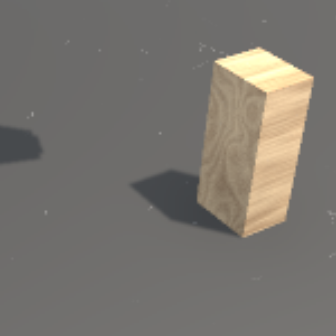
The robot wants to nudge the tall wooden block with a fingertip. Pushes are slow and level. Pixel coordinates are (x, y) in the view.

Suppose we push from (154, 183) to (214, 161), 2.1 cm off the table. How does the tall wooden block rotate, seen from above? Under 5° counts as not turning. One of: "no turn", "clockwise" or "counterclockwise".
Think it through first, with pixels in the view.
In the view, it goes mostly right.
The center of mass is at (251, 144). Projected to the push's height, it's at (246, 171).
The push's line passes above the center of mass.
Pushing right, above the center of mass, turns it clockwise.
Answer: clockwise
